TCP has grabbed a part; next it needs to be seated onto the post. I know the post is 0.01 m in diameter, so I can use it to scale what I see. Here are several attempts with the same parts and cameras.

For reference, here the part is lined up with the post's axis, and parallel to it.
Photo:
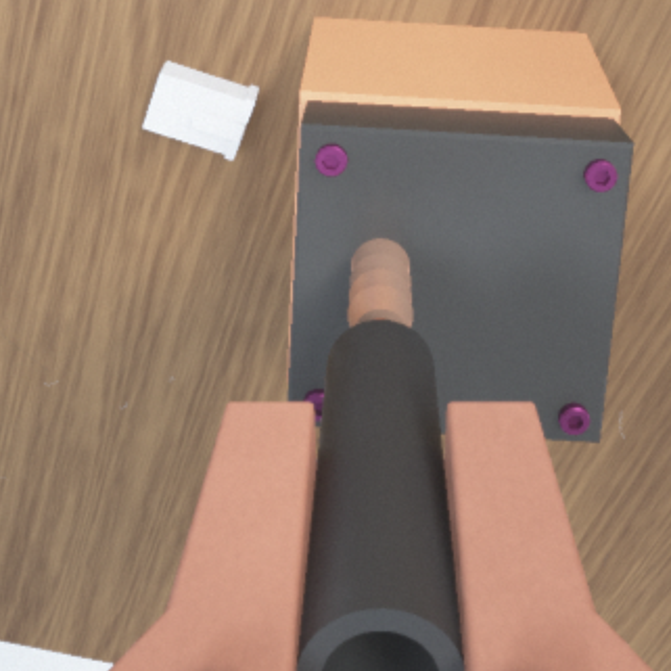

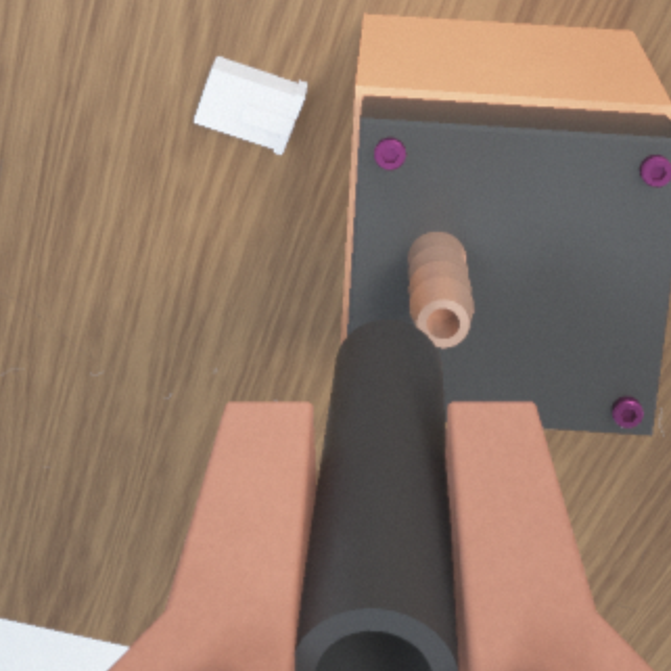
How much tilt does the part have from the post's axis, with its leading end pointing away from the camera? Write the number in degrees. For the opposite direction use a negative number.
0

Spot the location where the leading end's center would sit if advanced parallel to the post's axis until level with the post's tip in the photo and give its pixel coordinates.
(389, 324)
